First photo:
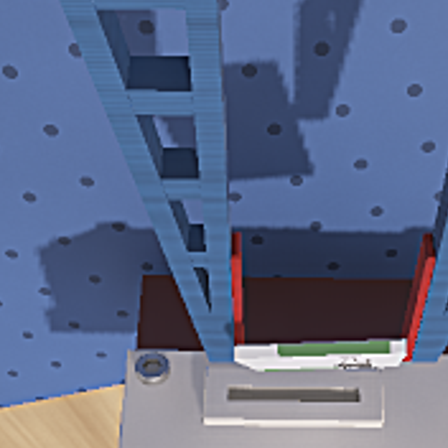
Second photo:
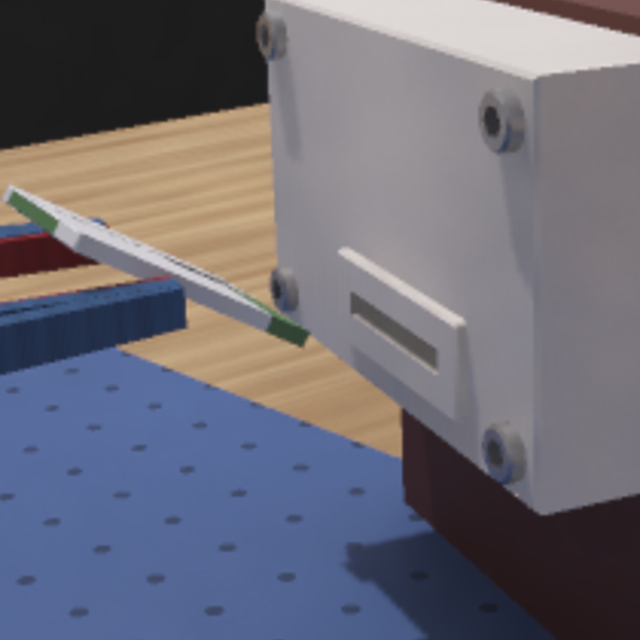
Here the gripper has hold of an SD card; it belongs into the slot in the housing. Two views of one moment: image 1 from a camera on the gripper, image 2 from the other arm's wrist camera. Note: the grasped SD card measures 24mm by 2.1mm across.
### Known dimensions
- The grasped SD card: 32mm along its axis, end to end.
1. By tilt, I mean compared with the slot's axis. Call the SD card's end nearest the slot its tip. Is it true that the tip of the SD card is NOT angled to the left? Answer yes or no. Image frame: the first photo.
yes

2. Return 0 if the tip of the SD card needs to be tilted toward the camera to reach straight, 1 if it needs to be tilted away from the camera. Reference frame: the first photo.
0

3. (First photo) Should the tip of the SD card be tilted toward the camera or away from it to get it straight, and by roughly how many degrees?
Toward the camera, 32°

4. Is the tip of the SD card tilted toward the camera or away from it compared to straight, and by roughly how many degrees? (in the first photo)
Away from the camera, 32°

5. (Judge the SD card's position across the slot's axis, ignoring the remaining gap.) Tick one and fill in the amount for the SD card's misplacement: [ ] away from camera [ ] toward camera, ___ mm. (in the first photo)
Toward camera, 3 mm

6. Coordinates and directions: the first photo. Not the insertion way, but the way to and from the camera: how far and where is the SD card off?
3 mm too close to the camera

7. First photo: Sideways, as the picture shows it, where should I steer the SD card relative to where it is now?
Further left
